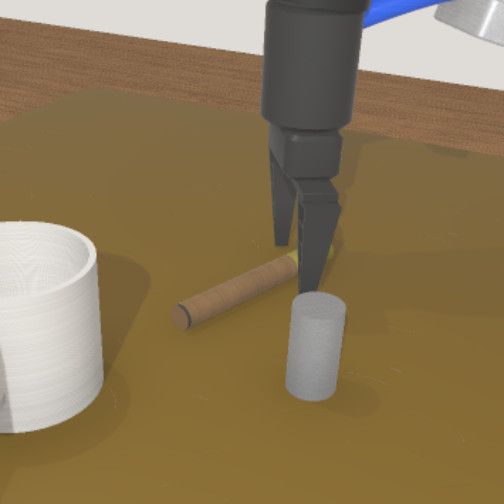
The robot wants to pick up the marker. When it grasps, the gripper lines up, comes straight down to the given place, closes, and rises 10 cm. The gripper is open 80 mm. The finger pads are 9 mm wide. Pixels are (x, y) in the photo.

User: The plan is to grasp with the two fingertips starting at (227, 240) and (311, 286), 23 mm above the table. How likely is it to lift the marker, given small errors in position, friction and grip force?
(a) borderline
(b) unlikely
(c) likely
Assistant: b
